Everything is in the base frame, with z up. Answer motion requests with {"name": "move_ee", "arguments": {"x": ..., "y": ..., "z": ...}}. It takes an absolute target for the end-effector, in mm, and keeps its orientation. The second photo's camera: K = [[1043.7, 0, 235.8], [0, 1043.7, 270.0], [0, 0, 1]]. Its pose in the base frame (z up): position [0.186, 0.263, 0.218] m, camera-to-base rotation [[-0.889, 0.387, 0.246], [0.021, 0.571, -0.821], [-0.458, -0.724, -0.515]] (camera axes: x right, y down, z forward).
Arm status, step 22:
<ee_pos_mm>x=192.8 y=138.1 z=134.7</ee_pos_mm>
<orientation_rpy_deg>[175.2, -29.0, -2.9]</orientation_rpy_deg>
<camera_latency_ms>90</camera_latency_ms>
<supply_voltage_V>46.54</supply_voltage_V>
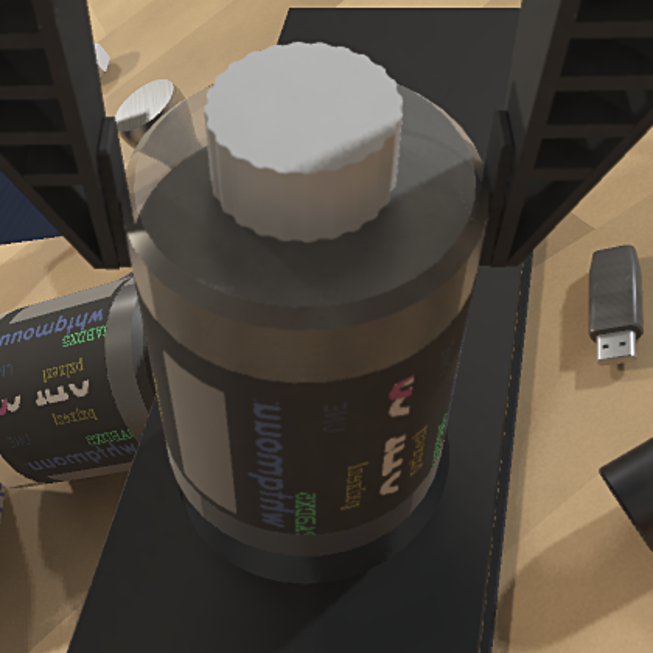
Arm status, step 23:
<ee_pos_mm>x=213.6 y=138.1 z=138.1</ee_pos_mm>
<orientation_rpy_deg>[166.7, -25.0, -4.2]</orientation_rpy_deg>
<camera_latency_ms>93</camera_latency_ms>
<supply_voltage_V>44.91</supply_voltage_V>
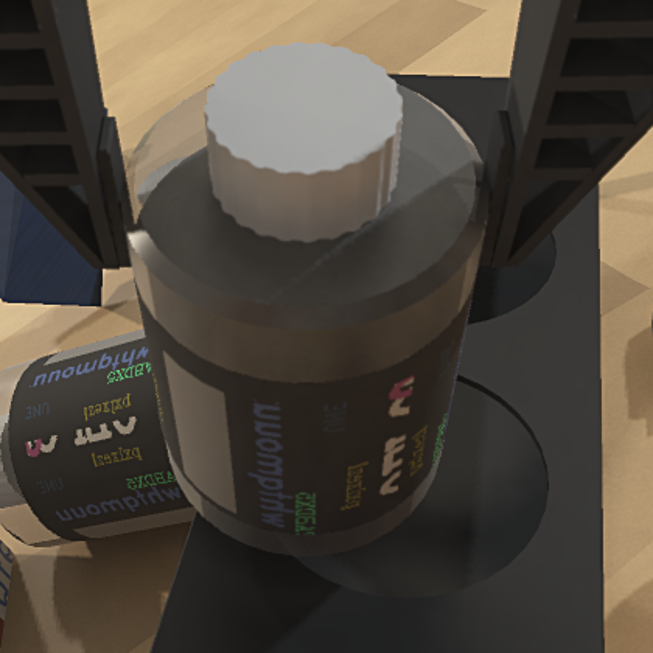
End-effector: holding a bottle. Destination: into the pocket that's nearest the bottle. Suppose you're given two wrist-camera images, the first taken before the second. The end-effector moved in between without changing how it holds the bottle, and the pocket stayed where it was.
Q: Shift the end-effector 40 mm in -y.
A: {"name": "move_ee", "arguments": {"x": 213.6, "y": 98.1, "z": 138.1}}
